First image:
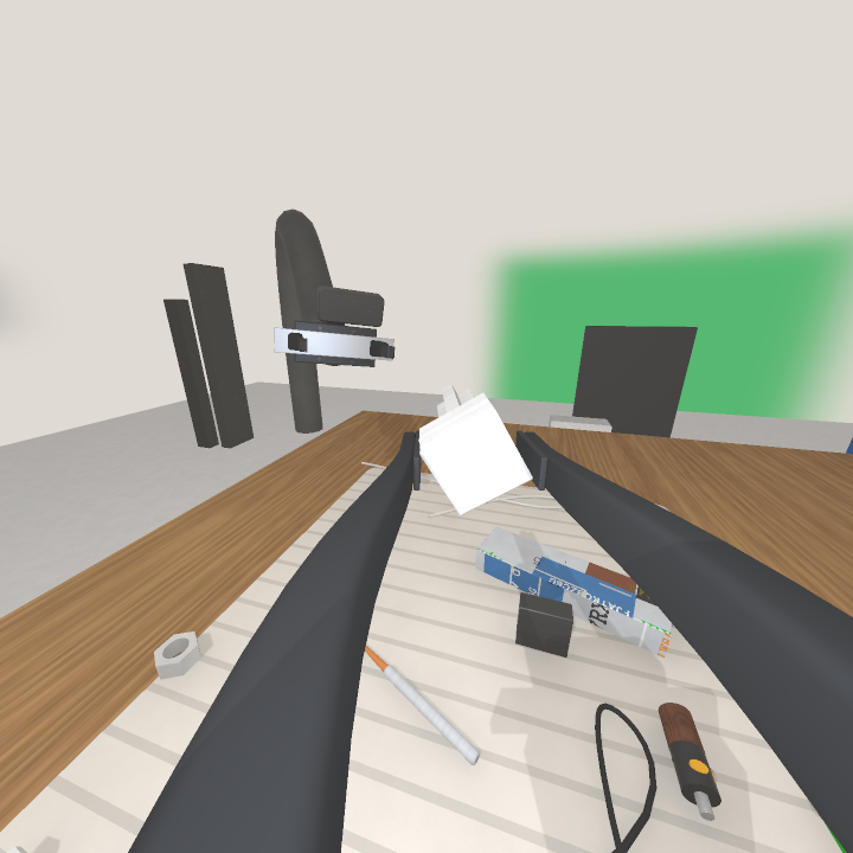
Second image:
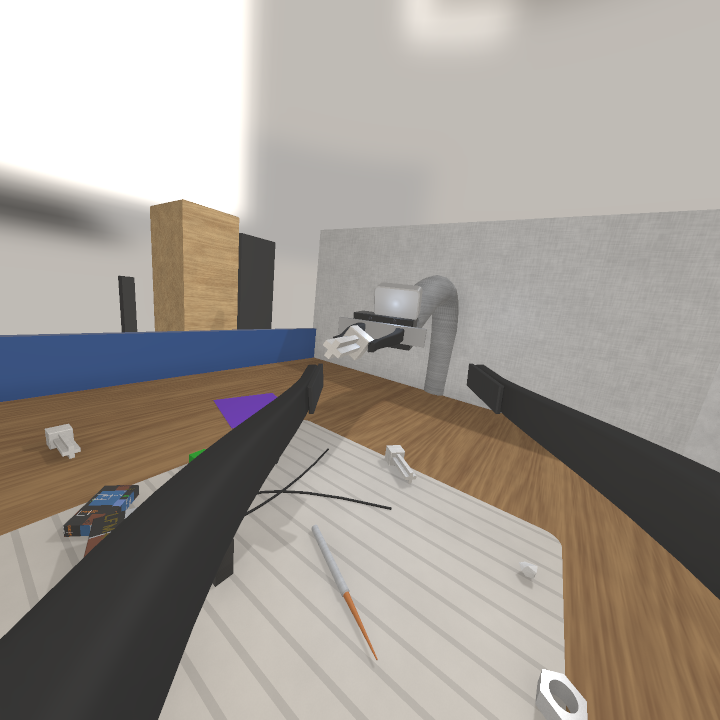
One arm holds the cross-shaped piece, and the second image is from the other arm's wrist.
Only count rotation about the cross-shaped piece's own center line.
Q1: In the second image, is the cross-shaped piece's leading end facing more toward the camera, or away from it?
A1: Toward
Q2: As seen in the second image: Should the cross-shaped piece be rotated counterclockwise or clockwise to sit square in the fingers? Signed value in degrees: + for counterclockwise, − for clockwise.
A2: 31
